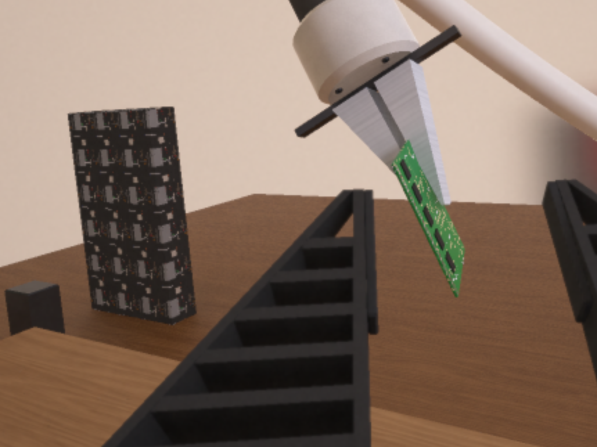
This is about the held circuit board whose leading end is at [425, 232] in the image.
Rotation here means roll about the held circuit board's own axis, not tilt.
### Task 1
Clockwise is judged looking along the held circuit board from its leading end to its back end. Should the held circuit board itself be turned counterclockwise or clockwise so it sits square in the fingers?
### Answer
counterclockwise
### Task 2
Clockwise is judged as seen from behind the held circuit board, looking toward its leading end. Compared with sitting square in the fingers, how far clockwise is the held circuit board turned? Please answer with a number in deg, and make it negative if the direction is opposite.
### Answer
-8.0
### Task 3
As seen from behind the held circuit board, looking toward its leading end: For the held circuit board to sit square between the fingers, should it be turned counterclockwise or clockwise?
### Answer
clockwise
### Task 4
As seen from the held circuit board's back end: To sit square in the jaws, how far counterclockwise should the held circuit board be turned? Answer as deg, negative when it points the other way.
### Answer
-8.0
